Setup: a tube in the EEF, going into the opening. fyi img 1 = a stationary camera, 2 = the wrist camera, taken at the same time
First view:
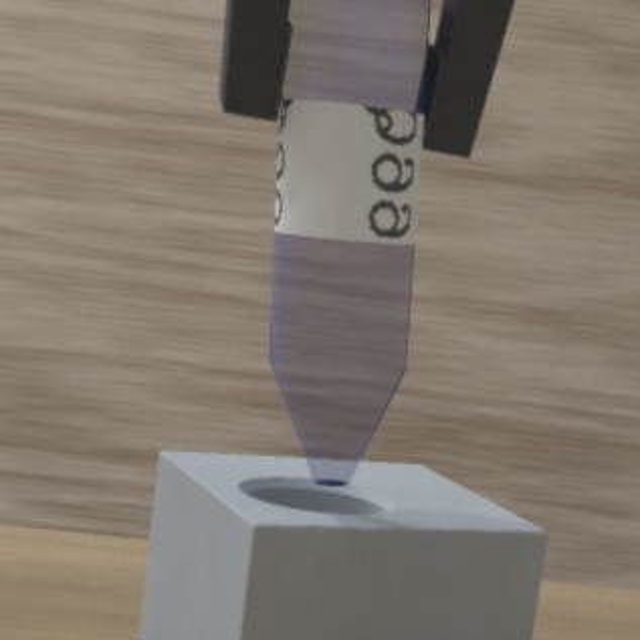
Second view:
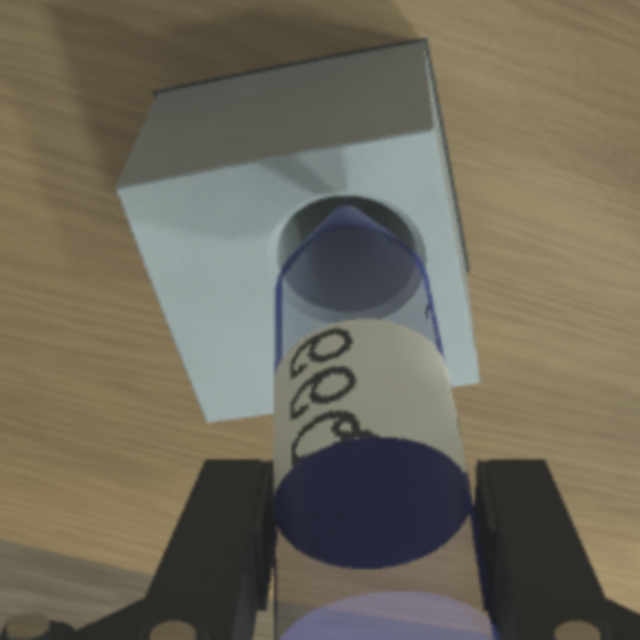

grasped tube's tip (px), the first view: [331, 482]
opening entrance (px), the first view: [318, 495]
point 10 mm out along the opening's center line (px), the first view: [324, 448]
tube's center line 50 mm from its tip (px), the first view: [346, 230]
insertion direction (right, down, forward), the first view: [-0.17, 0.97, 0.17]
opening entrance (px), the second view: [346, 261]
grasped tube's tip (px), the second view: [346, 220]
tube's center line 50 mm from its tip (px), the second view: [362, 394]
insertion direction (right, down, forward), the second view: [0.00, -0.56, 0.83]
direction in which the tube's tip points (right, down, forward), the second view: [-0.07, -0.56, 0.83]
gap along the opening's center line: 5.5 mm
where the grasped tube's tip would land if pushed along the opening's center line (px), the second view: [346, 206]
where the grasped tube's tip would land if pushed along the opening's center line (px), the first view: [327, 509]

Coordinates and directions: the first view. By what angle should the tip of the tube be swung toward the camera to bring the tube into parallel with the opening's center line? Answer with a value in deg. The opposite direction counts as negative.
0

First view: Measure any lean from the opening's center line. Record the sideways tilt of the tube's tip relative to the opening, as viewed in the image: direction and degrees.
Right, 4°

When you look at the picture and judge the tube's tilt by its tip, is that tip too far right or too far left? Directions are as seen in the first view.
The tip is too far right.

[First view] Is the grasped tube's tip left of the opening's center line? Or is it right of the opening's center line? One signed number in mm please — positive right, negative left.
2.3

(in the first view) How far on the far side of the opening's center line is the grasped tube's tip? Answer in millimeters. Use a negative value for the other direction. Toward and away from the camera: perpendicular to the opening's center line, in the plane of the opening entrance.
-12.7

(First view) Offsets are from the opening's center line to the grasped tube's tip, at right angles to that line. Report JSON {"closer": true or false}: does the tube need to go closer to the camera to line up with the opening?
{"closer": false}
